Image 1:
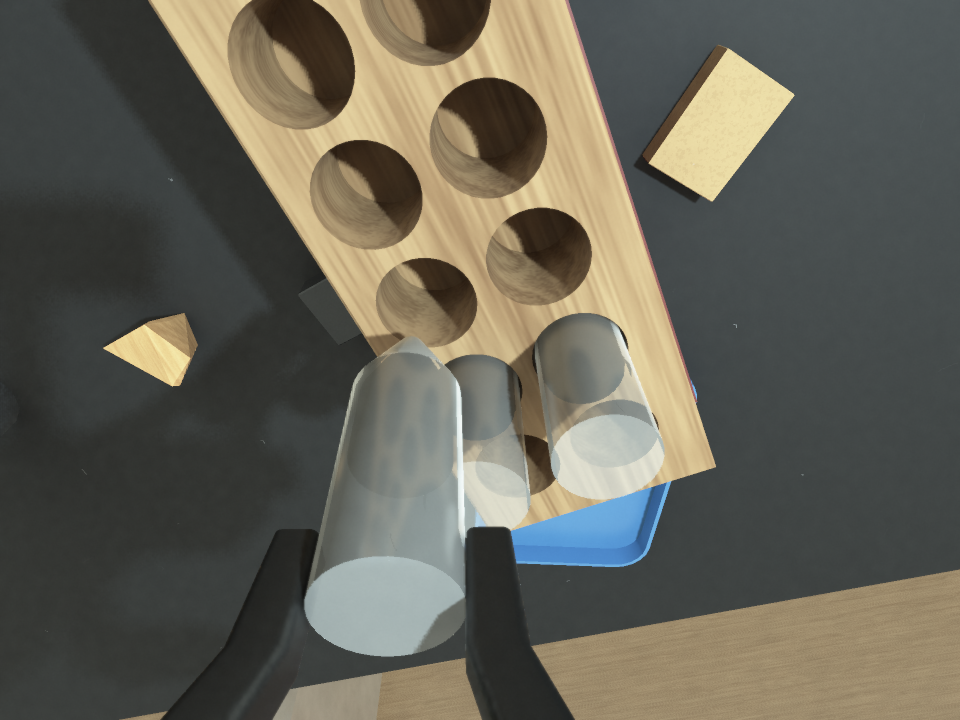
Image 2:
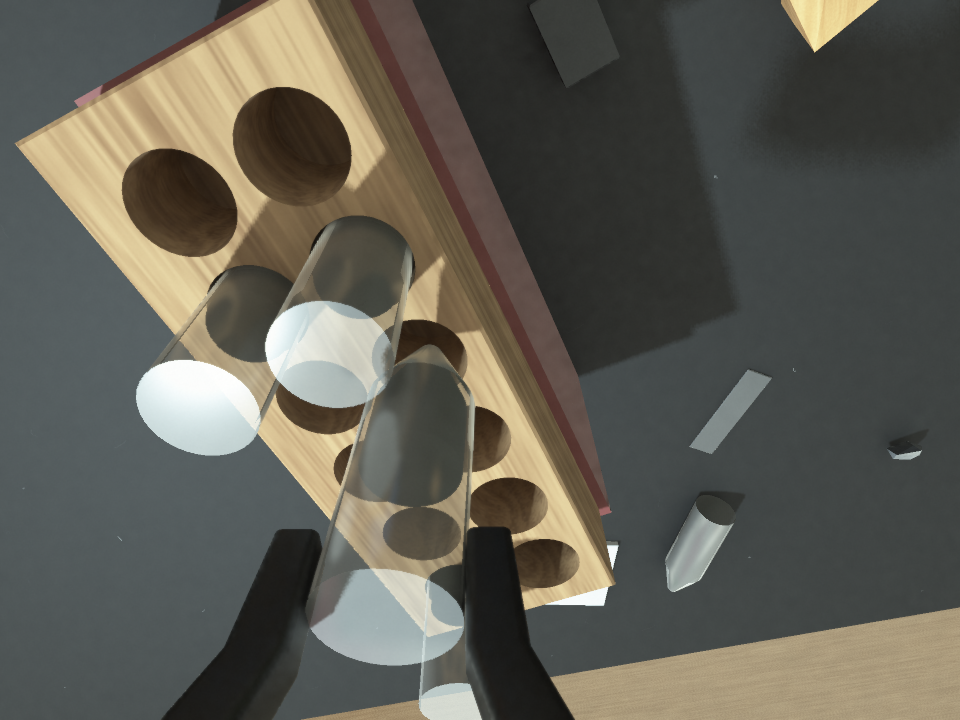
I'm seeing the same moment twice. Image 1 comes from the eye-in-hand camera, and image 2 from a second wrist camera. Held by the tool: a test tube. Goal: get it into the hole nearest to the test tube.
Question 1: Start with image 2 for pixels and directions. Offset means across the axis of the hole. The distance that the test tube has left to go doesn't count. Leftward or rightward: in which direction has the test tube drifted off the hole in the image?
Rightward

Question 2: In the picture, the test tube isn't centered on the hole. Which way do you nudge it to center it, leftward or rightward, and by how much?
Leftward, 3 mm

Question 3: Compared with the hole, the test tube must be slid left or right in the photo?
Left

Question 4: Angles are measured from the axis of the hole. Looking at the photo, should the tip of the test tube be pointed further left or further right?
It should be pointed further left.

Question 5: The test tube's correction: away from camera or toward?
Away from the camera.

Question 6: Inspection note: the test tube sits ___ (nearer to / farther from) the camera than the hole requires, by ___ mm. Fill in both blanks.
Nearer to, 9 mm
